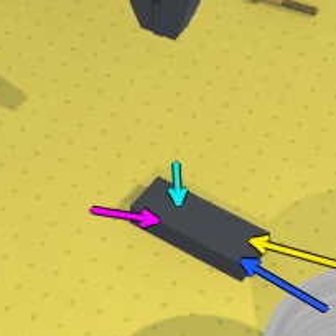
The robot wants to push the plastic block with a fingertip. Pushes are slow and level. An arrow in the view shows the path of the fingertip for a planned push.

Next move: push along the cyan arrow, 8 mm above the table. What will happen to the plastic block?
It slides, and turns counterclockwise by about 15° (seen from above).
